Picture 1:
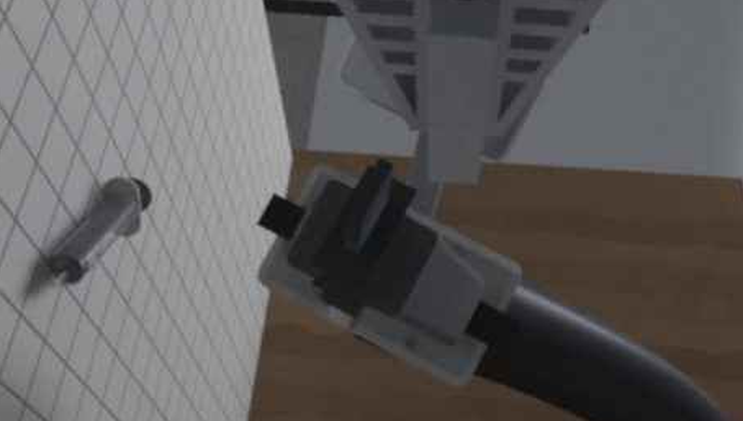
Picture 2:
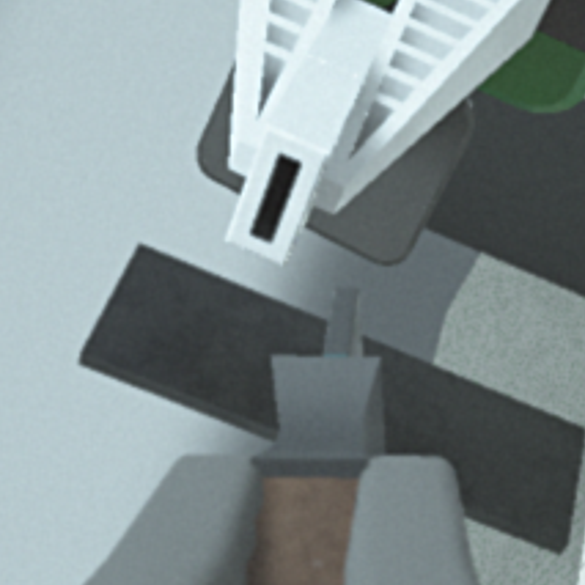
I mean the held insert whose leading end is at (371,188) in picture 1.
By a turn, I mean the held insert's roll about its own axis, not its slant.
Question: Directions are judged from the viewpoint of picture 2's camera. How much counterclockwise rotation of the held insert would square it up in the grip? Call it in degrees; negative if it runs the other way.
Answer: 0
